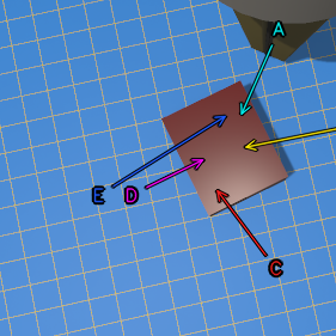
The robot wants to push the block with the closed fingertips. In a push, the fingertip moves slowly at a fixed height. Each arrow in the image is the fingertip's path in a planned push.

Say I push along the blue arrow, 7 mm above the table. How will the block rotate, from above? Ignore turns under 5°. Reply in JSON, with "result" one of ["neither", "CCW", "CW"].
{"result": "CW"}
